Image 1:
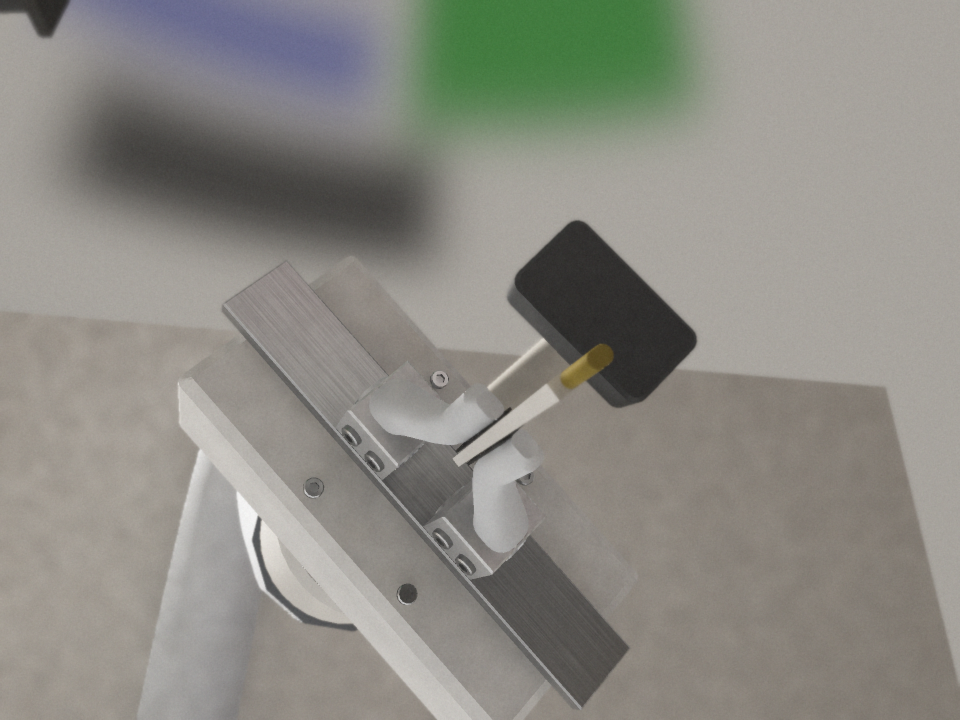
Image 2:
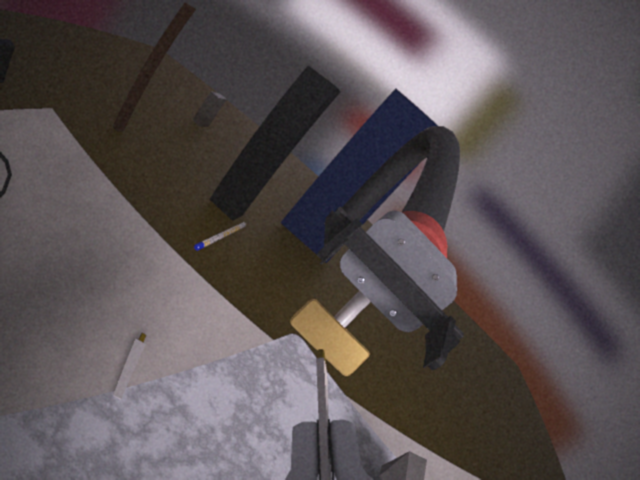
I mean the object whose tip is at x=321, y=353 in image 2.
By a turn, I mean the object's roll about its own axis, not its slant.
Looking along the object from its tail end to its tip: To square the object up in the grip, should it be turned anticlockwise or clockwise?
clockwise

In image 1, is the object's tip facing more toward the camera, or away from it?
toward

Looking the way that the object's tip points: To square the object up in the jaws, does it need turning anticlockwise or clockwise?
clockwise
